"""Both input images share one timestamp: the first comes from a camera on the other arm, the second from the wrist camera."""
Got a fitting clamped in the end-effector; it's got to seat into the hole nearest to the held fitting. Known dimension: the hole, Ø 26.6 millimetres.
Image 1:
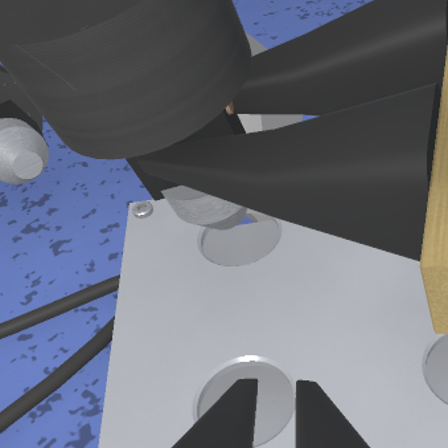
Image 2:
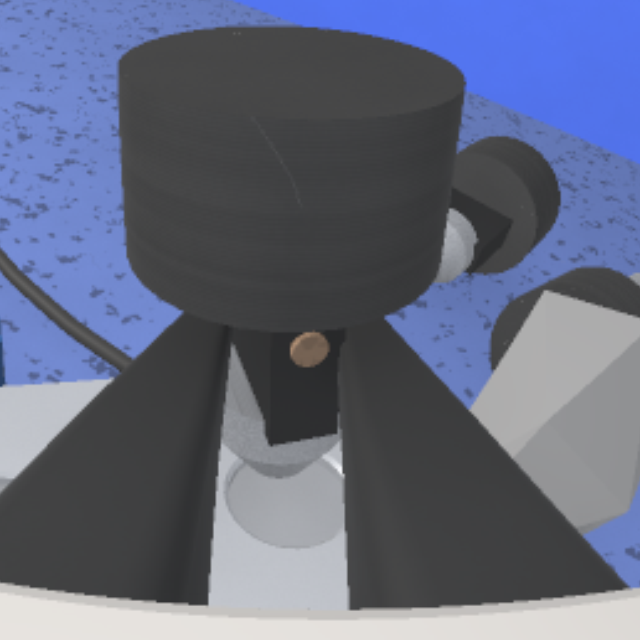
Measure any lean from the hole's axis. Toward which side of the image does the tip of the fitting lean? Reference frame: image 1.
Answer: Right
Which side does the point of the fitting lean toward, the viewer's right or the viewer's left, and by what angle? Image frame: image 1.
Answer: The viewer's right, 9°
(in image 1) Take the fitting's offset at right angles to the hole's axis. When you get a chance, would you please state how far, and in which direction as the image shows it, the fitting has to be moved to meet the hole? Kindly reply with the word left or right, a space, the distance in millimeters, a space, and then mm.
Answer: right 1.8 mm
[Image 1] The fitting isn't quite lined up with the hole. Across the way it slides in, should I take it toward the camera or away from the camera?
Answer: away
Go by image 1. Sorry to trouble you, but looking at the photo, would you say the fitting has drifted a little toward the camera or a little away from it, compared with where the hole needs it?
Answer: toward
